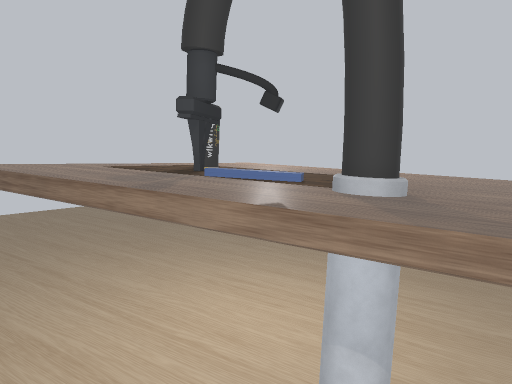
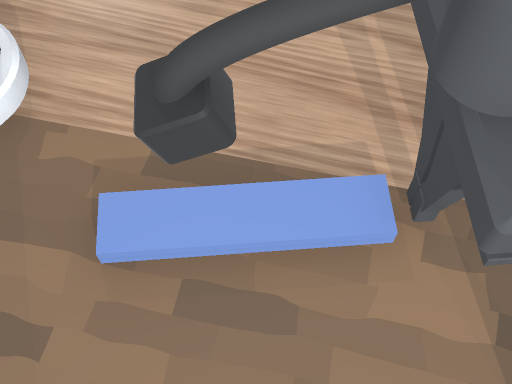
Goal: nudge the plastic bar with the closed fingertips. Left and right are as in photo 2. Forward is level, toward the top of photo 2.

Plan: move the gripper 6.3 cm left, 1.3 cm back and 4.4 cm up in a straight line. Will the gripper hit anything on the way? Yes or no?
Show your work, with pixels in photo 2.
Path of the gripper's tip: [420, 206] to [312, 187]
Height above the table: 0.7 cm to 5.1 cm
Nothing is in the way.
Answer: No
